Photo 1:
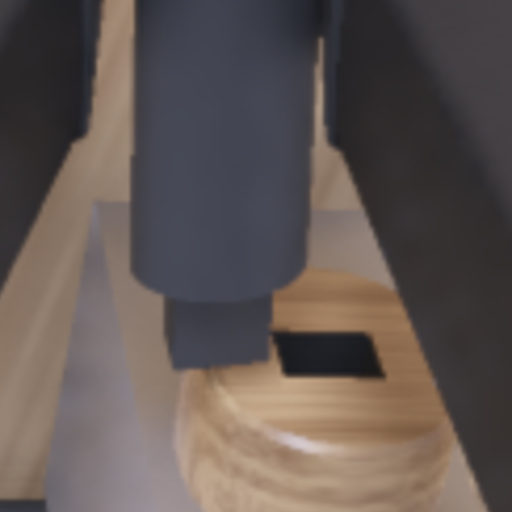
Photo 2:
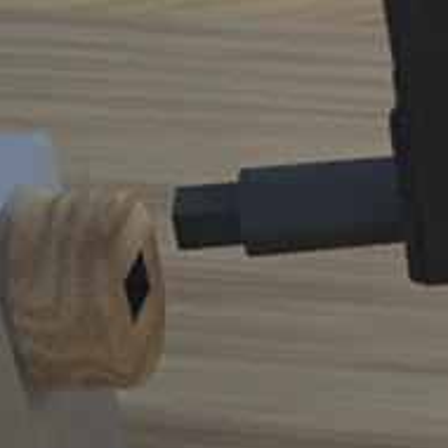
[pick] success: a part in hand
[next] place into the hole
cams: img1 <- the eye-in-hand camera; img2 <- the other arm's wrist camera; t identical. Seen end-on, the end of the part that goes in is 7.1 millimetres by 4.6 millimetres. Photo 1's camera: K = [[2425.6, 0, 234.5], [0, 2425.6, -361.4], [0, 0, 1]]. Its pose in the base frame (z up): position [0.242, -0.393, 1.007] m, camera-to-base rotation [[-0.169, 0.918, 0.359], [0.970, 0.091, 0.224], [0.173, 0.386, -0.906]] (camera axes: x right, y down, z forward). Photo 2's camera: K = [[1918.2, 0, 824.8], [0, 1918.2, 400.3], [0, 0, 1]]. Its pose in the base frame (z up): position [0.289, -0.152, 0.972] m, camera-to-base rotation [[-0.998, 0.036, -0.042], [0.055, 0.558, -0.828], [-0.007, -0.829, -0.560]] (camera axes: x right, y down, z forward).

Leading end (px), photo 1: [215, 347]
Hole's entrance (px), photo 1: [327, 354]
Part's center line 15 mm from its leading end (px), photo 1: [221, 174]
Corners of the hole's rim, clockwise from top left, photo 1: [269, 329], [370, 332], [386, 379], [283, 377]
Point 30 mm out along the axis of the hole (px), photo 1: [405, 10]
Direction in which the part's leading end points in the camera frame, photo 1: [-0.03, 0.92, 0.38]
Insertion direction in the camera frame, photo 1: [-0.17, 0.92, 0.36]
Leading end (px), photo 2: [177, 218]
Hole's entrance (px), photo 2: [137, 285]
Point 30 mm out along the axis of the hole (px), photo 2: [408, 276]
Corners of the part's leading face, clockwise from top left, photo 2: [175, 186], [183, 221], [178, 251], [170, 216]
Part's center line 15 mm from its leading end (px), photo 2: [310, 206]
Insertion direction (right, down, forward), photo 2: [-1.00, 0.04, -0.04]
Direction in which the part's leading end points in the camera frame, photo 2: [-0.98, 0.11, -0.16]
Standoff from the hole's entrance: 2.8 mm
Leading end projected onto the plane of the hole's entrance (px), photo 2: [152, 219]
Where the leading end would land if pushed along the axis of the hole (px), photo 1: [209, 378]
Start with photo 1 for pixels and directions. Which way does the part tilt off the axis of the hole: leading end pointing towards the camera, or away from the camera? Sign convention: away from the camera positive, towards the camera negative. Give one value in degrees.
2
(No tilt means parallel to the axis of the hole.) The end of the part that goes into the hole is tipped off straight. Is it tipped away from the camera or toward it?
away
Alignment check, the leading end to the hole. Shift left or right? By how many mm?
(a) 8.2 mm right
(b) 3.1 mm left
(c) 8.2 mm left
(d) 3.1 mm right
a
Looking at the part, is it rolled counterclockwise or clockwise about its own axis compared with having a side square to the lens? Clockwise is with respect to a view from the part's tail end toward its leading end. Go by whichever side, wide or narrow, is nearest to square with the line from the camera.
Counterclockwise
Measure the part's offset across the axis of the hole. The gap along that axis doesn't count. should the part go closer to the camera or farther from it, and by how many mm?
farther from the camera, 6.0 mm
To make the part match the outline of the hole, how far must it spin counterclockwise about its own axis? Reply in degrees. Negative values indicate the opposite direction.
0
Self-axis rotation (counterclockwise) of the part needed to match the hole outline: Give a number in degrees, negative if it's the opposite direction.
0
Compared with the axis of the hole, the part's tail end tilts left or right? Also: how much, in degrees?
Left, 8 degrees
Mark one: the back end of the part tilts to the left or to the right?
left
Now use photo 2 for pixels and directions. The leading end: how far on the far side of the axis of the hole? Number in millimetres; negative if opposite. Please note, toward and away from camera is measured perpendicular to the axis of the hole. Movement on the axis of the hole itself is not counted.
7.0
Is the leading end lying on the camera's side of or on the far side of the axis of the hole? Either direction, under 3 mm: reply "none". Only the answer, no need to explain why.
Far side
